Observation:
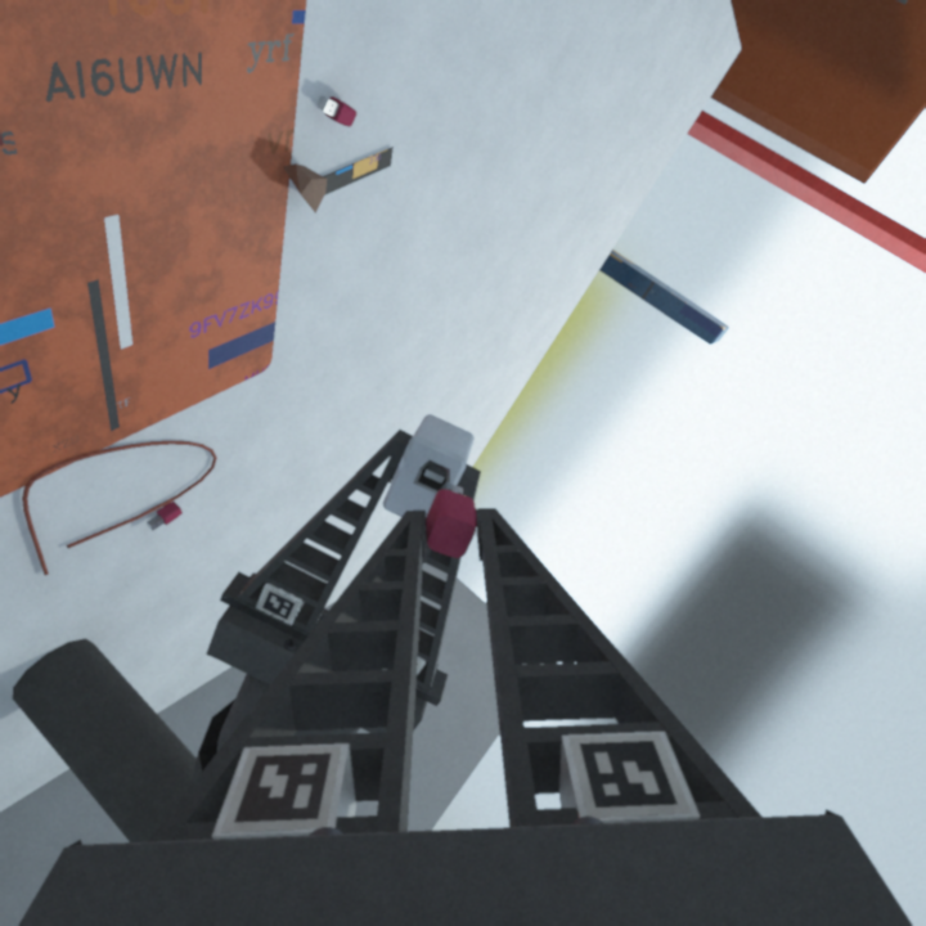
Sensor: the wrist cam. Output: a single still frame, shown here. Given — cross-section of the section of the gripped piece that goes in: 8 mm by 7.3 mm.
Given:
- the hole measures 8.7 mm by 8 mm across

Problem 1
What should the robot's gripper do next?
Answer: Tilt the gripped piece's tail end 8 deg to the left, pivoting on its leading end. Move the gripped piece 7.1 mm to the left and 2.6 mm nearer to the camera. Then push it straight in.
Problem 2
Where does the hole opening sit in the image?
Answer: [433, 477]
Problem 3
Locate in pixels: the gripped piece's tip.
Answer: [450, 494]
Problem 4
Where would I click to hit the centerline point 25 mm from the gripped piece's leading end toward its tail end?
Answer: [451, 530]
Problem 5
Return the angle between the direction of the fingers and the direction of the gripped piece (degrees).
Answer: 0 deg
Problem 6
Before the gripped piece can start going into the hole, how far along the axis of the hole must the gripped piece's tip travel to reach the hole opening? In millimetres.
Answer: 2.2 mm
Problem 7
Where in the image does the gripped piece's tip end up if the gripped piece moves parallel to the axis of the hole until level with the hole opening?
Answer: [451, 491]
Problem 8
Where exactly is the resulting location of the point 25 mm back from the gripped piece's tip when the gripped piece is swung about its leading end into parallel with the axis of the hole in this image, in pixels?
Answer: [439, 527]
